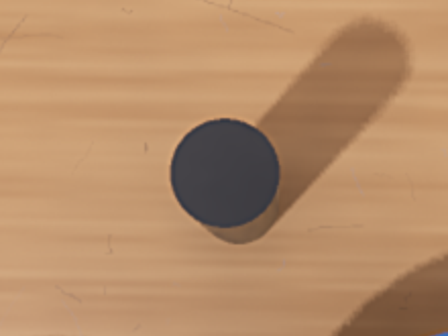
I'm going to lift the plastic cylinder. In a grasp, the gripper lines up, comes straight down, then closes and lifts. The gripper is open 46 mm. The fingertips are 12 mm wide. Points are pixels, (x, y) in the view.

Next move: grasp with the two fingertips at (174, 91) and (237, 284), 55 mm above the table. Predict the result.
It's held firmly, and lifts cleanly.
